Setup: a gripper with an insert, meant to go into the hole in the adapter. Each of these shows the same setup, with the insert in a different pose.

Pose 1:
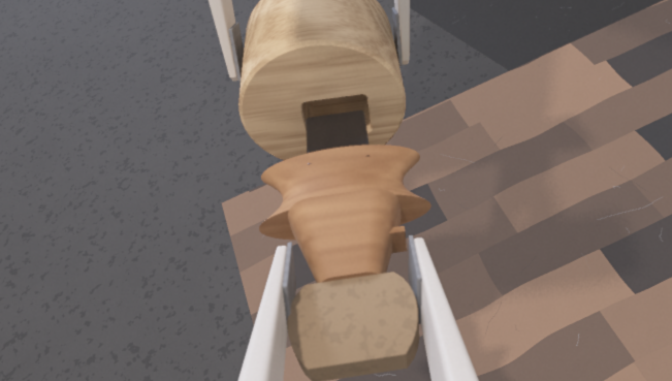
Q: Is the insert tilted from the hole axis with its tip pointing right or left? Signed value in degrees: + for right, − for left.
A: 0

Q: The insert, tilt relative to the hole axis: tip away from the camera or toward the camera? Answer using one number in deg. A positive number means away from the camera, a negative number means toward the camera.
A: 0

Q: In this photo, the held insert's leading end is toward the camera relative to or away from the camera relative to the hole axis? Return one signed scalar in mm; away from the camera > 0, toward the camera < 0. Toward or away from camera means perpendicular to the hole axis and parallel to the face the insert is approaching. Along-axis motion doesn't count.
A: 0.2

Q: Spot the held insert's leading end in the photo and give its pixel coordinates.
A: [337, 128]

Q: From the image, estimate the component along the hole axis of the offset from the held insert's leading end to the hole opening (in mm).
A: 4.6 mm

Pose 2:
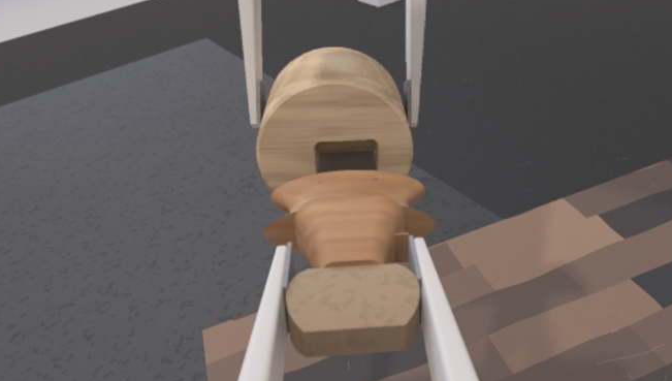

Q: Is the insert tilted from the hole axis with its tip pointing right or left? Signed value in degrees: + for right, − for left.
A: 0

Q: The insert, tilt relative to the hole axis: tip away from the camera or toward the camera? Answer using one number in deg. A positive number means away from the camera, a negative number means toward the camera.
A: 0

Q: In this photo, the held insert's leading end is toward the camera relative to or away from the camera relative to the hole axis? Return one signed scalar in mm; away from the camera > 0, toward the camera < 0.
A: 0.0

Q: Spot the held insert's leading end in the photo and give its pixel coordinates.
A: [347, 168]

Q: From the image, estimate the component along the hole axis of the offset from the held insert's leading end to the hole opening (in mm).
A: 3.9 mm
